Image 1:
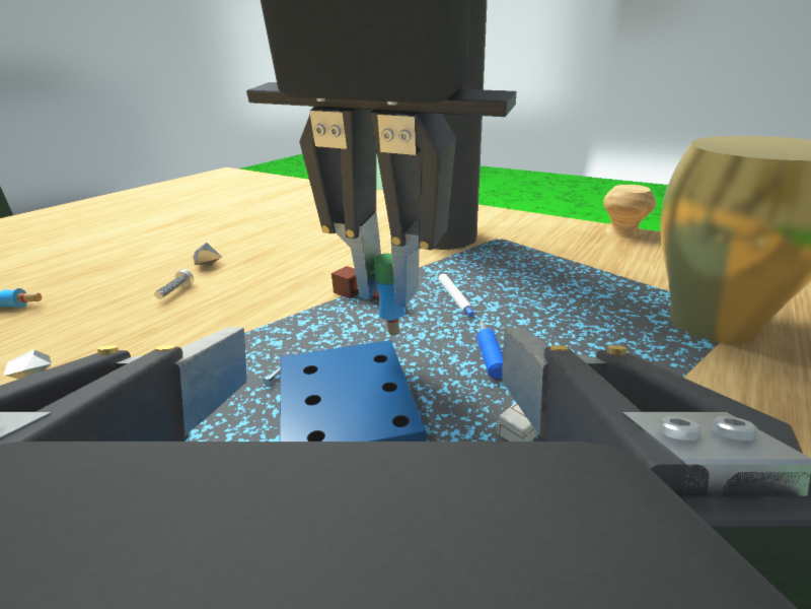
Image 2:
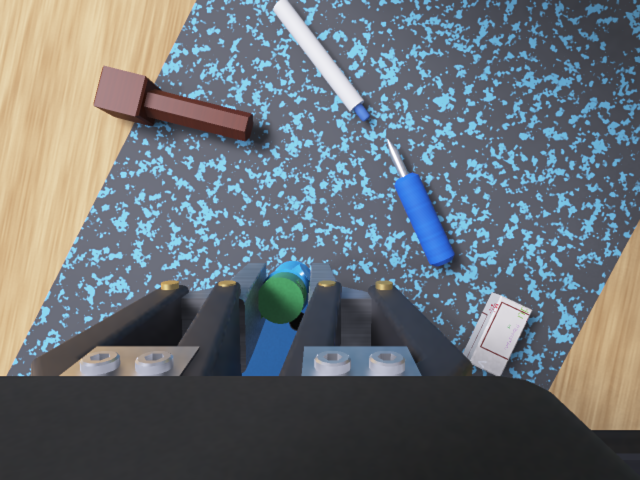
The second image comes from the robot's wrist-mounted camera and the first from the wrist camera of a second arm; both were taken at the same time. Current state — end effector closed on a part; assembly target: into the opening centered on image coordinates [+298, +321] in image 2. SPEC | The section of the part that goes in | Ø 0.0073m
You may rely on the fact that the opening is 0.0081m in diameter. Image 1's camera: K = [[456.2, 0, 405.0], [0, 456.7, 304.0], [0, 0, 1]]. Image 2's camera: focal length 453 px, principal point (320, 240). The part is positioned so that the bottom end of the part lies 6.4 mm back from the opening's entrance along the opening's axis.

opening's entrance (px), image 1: (380, 358)
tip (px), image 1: (393, 332)
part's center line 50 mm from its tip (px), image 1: (386, 260)
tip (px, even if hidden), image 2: (297, 275)
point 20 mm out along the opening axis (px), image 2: (294, 330)
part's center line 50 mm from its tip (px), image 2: (280, 299)
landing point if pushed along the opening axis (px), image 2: (298, 274)
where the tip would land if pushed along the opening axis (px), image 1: (394, 340)
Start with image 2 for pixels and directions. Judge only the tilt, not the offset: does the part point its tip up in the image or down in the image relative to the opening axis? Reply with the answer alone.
up
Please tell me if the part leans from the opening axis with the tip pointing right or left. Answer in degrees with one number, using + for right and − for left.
1
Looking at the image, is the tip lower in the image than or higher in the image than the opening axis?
higher
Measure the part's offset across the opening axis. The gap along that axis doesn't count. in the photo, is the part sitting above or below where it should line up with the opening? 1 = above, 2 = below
1
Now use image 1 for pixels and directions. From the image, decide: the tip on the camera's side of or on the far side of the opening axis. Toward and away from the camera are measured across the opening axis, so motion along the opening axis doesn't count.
far side
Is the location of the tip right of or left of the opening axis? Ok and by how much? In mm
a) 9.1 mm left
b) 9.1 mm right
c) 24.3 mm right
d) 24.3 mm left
b
